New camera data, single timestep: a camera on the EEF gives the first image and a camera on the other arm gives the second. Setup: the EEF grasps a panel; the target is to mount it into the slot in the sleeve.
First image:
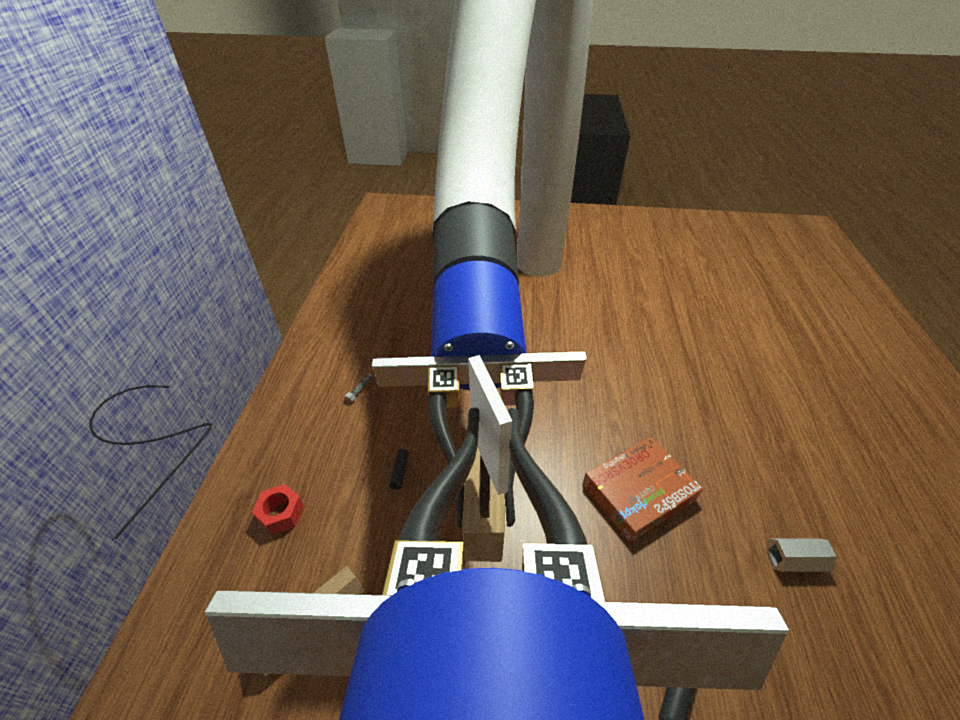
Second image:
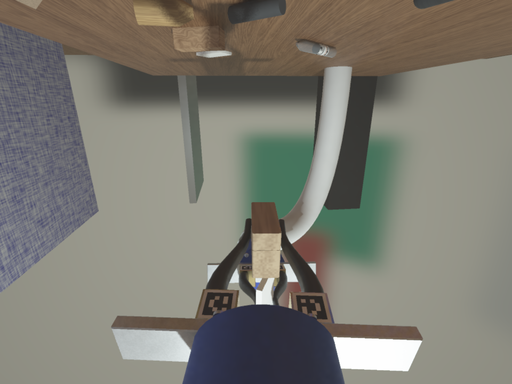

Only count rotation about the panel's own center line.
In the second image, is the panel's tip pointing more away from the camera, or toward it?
Toward
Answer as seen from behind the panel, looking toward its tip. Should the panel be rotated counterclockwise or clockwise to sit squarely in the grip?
Clockwise
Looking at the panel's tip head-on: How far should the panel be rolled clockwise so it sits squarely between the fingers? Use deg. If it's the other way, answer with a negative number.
-22
